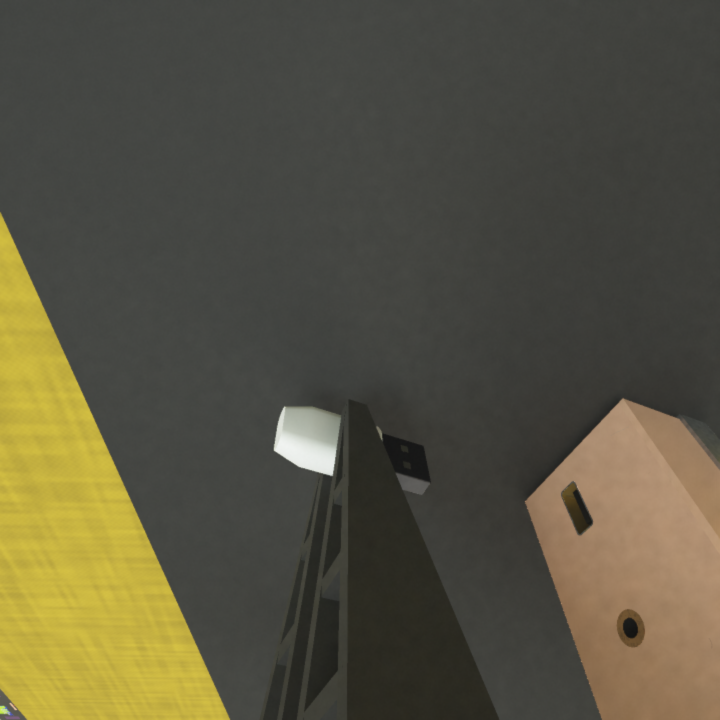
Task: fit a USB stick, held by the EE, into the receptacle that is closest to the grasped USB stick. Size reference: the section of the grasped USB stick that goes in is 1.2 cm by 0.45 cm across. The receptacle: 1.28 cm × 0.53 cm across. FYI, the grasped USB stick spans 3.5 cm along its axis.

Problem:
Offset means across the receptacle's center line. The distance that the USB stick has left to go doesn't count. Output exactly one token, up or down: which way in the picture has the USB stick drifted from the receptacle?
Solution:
down
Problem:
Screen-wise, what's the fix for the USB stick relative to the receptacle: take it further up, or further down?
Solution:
Take it further up on the screen.
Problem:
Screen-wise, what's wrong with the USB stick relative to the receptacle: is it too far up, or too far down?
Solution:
It's too far down on the screen.
